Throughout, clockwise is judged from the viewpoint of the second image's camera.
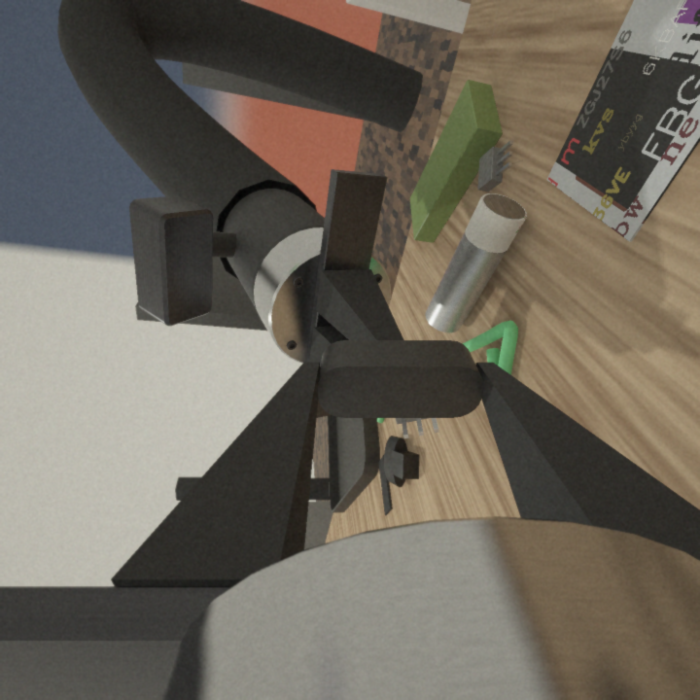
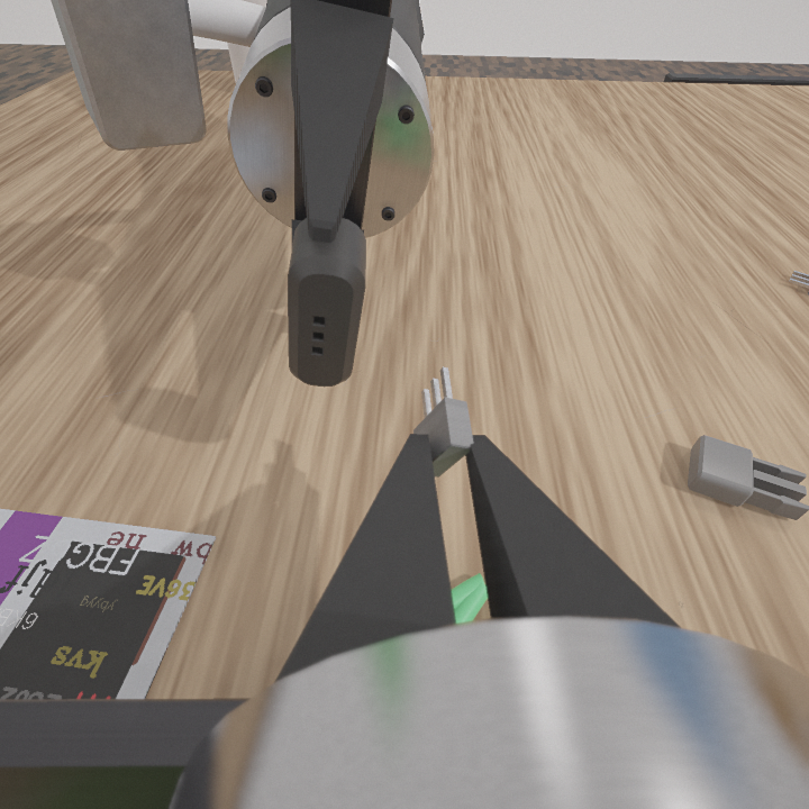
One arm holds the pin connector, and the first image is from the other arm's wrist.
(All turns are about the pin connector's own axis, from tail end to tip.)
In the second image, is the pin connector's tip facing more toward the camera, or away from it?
Away
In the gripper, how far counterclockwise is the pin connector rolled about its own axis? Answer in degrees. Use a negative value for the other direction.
-24
